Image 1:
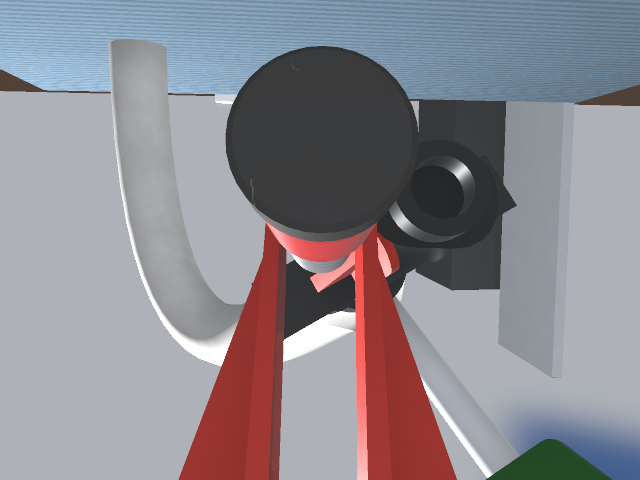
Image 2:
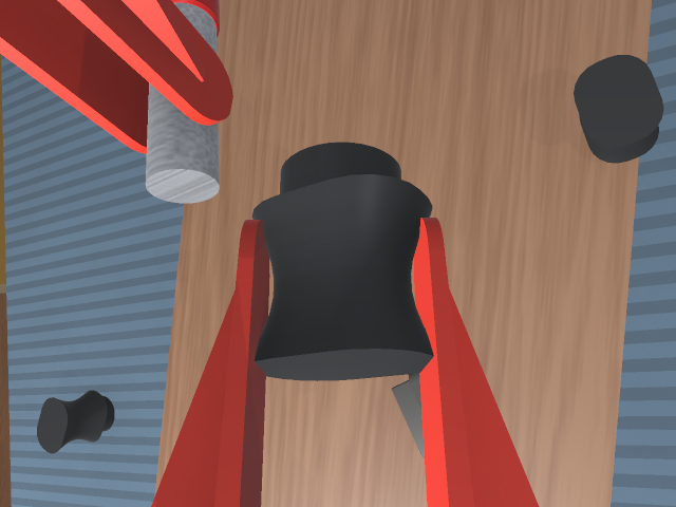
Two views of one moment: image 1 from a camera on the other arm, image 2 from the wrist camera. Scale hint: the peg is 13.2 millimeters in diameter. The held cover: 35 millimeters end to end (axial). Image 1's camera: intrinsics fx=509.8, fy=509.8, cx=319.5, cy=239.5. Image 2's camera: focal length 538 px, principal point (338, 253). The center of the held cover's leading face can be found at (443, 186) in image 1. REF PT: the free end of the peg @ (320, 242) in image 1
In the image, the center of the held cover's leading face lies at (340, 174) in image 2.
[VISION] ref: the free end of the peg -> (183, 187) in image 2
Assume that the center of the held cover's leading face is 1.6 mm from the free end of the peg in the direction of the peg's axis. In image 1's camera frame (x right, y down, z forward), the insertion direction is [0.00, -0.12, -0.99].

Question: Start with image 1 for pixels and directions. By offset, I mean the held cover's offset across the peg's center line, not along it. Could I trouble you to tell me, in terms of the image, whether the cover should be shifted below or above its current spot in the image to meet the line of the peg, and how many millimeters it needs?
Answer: Below, 12.4 mm

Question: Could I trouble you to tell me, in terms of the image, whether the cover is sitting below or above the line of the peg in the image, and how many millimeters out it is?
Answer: Above, 12.4 mm

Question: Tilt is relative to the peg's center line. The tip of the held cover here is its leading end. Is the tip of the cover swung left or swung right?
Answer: It's swung right.

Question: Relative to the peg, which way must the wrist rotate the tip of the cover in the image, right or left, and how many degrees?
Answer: Left, 4 degrees
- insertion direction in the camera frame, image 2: [-0.10, -0.93, 0.36]

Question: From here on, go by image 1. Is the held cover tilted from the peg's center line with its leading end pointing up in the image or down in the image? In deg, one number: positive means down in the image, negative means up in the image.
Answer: -3

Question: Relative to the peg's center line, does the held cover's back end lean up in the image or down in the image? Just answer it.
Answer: down
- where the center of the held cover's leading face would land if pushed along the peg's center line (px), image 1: (445, 184)
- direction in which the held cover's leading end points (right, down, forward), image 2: [-0.01, -0.93, 0.37]
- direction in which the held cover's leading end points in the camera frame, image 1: [0.07, -0.17, -0.98]
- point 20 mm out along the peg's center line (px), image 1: (320, 251)
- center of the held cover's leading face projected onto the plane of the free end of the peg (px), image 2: (339, 166)
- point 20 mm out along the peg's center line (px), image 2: (182, 290)
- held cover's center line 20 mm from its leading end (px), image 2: (341, 279)
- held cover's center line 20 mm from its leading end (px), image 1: (419, 208)
